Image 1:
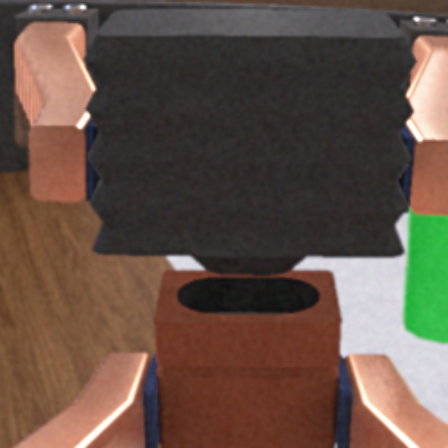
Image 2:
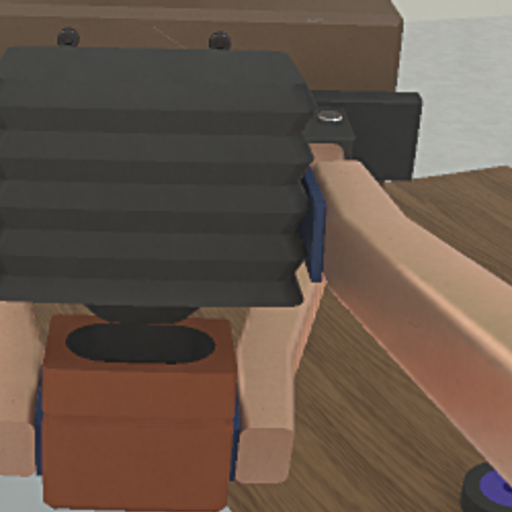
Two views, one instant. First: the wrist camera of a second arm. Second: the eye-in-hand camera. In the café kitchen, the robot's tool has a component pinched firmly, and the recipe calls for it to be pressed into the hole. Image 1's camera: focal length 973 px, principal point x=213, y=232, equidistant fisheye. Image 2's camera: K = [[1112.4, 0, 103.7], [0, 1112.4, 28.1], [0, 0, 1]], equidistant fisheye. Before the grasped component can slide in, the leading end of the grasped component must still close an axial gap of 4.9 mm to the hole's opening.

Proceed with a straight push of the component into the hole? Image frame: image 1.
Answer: Yes. It's lined up and straight, so push it straight in.

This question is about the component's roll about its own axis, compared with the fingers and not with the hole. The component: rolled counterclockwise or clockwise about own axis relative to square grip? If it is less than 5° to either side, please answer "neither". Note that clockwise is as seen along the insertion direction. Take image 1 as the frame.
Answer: neither
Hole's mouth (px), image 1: x=248, y=294
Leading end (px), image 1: x=248, y=264
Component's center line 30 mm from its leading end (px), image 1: x=249, y=56
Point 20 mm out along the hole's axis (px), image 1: x=248, y=162
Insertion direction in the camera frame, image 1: [0.01, 0.93, 0.38]
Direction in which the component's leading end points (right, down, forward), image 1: [0.00, 0.93, 0.38]
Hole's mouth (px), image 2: x=140, y=342
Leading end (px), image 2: x=141, y=311
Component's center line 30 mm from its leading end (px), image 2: x=147, y=99
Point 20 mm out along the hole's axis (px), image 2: x=145, y=208
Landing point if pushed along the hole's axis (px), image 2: x=140, y=342
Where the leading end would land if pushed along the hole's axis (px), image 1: x=248, y=294
